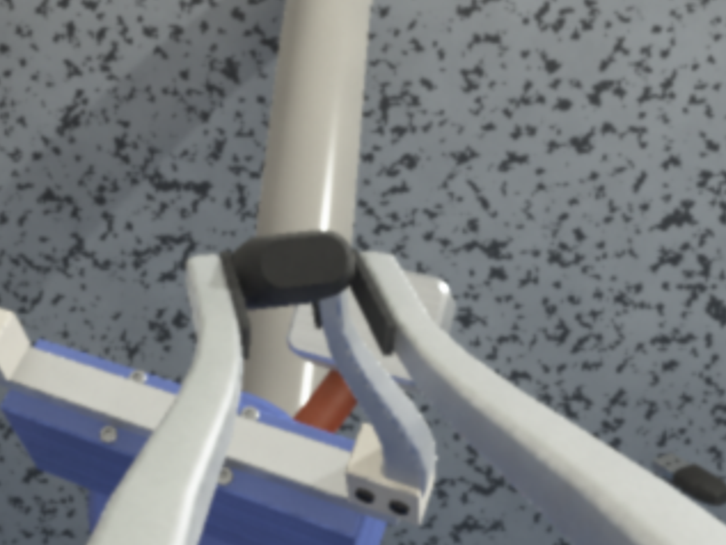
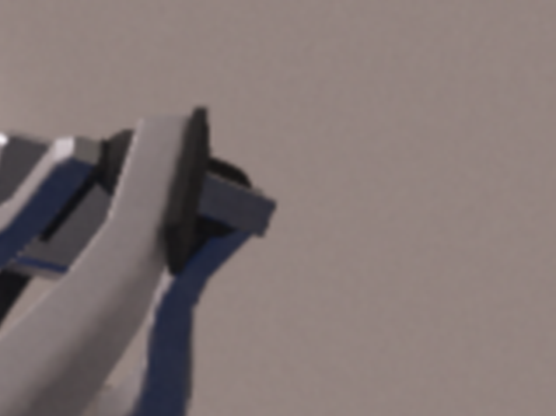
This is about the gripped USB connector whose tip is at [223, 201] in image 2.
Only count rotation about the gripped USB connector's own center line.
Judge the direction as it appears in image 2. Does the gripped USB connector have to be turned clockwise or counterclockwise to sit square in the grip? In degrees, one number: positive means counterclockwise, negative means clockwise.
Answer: 5
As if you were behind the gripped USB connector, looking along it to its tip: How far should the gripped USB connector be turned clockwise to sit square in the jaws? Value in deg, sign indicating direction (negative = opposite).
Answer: 5
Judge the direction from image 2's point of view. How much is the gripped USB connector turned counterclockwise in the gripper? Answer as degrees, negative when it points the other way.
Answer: -5
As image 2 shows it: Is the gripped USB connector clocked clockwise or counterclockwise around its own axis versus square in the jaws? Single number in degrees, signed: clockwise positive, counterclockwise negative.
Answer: 5
